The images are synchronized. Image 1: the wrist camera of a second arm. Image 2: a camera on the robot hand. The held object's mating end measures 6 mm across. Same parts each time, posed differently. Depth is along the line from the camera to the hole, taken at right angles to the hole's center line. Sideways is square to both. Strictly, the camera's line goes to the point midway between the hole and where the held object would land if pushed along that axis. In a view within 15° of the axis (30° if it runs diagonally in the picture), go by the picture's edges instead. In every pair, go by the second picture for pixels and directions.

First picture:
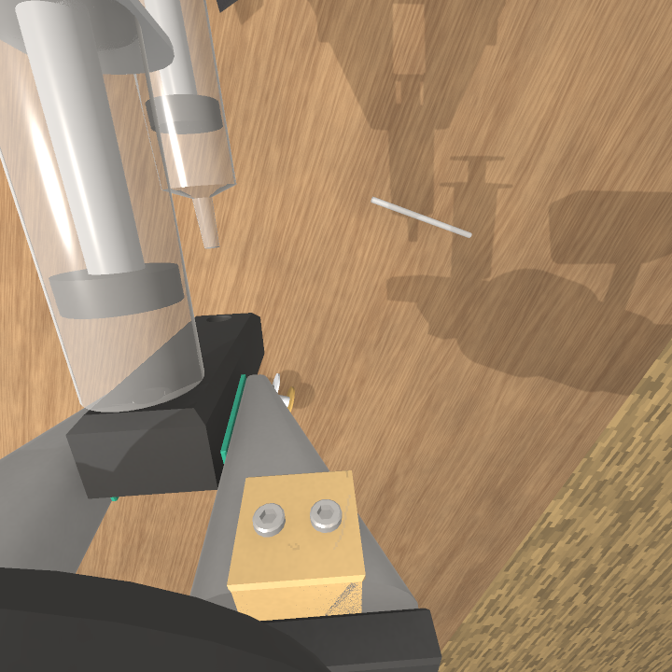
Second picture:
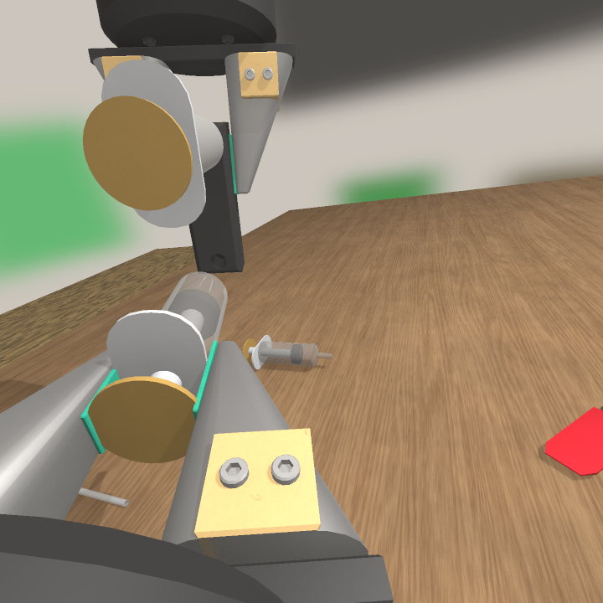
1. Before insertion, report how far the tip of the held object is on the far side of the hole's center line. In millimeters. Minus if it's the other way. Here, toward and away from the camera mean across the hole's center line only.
1
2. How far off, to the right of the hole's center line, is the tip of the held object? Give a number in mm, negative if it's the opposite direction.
-1
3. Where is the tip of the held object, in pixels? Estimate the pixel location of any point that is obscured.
(208, 280)
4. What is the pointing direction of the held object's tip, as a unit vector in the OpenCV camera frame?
[-0.08, -0.46, 0.89]

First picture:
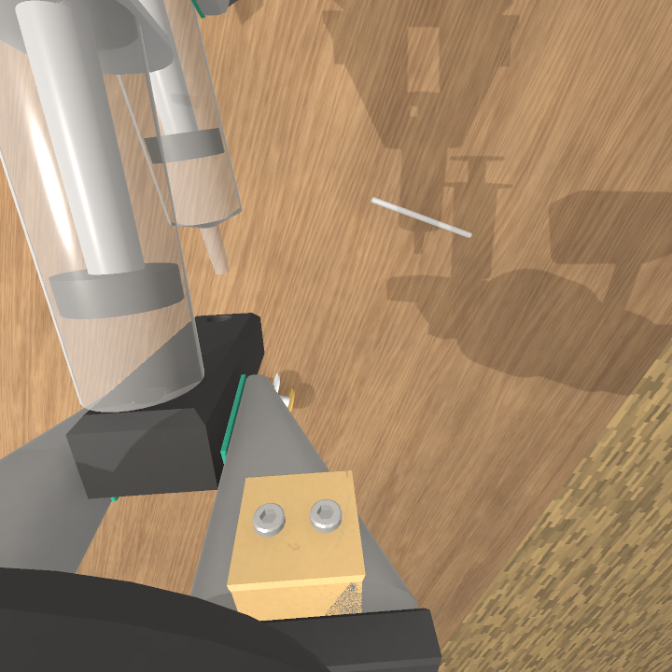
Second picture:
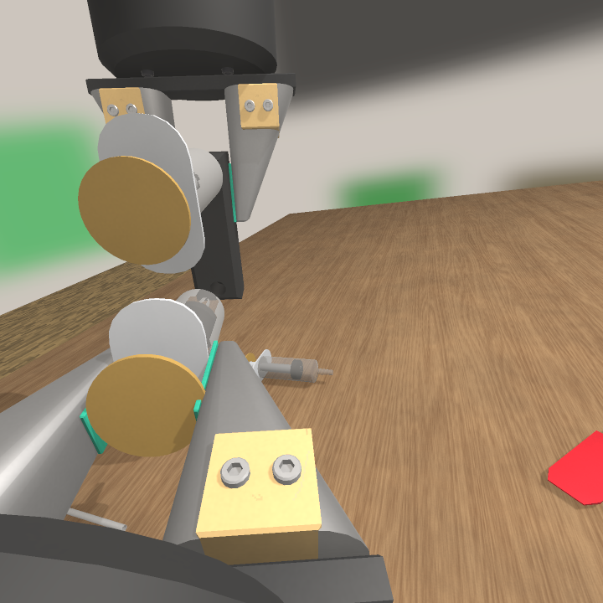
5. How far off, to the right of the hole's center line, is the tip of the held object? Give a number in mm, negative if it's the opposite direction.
-4
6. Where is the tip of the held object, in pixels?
(205, 302)
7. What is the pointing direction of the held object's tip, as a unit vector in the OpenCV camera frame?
[-0.12, -0.29, 0.95]
